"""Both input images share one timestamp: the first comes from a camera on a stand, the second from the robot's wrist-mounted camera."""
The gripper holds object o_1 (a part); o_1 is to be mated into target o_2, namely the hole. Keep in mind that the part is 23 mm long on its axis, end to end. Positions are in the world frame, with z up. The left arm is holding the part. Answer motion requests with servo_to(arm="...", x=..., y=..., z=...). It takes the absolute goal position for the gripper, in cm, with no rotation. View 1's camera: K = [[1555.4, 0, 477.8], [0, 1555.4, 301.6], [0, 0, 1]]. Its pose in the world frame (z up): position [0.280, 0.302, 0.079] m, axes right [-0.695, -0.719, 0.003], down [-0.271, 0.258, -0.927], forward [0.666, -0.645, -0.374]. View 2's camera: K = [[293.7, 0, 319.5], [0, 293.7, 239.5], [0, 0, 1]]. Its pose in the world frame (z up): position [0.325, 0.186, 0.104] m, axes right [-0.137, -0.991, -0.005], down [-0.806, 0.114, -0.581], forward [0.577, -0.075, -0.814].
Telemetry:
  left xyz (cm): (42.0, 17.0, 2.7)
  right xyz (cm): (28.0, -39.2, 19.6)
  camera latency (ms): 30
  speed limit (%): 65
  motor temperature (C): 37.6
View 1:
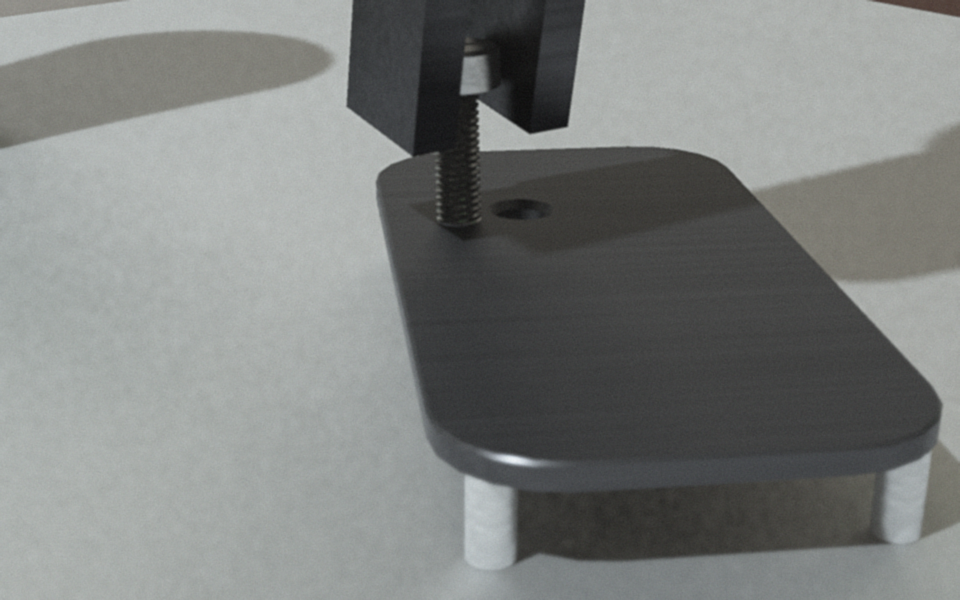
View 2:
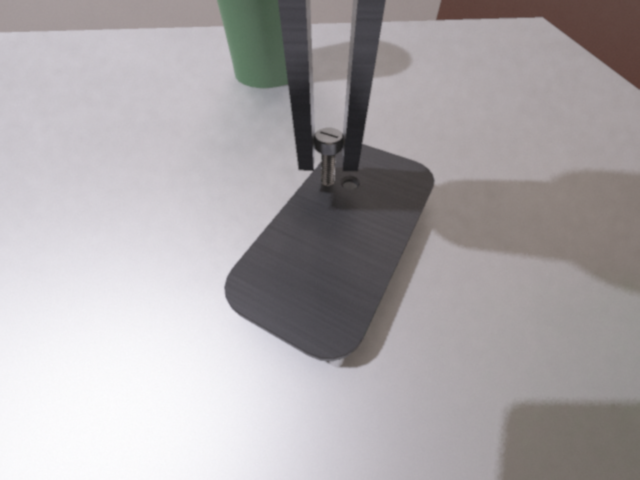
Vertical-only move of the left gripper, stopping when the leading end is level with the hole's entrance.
servo_to(arm="left", x=42.0, y=17.0, z=2.7)
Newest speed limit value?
65%
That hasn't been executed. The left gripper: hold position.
servo_to(arm="left", x=42.0, y=17.0, z=2.7)
